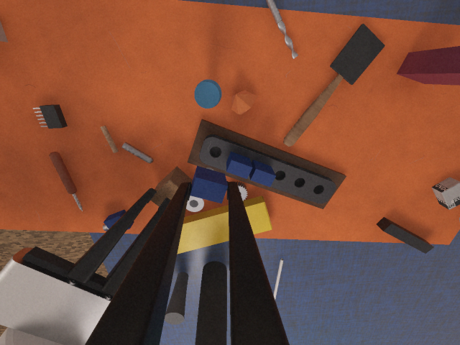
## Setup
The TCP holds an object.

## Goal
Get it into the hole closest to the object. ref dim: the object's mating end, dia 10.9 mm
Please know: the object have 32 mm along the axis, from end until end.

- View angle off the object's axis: 20°
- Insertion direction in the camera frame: [-0.02, -0.43, 0.90]
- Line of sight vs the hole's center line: 20°
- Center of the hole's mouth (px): (215, 152)
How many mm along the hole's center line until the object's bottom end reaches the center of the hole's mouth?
Unclear at this size: roughly 36 to 58 mm. A closer look would settle it.
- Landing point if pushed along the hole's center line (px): (212, 151)
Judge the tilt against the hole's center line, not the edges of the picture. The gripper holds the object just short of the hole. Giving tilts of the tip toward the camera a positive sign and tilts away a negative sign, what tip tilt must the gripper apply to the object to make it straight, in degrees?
+6°
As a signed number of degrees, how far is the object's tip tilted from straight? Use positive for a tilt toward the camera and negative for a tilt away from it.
-6°
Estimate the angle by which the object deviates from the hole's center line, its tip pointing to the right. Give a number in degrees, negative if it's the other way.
-4
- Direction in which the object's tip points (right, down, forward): [-0.12, -0.33, 0.94]
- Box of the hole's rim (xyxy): [210, 146, 221, 157]
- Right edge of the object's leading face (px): (214, 174)
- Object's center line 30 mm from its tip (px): (209, 189)
